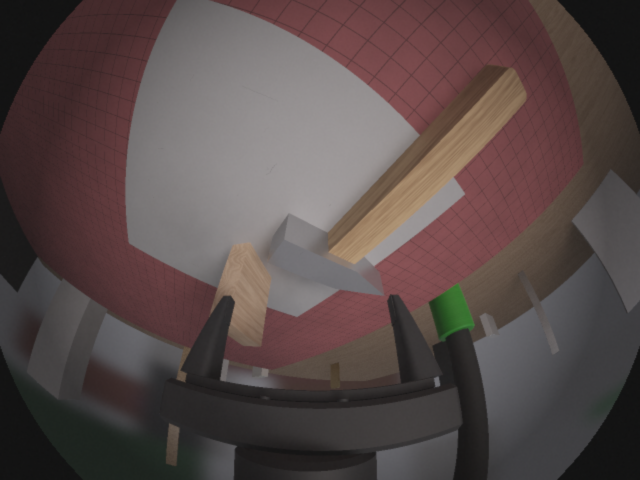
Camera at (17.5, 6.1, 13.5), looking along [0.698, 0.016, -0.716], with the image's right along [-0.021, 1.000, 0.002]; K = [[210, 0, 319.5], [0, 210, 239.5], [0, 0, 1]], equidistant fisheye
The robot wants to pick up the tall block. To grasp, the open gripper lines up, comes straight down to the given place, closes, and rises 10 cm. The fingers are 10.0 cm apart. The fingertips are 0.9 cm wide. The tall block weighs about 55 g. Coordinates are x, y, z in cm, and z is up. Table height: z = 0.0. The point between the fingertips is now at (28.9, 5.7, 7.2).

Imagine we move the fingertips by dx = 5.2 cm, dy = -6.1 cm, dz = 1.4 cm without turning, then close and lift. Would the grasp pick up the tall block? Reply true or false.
false

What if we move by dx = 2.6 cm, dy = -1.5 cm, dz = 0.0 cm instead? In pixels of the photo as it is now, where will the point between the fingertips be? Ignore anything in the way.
(289, 317)

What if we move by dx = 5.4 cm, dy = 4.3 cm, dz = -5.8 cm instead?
(355, 276)

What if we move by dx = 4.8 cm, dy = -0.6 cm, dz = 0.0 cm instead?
(302, 328)
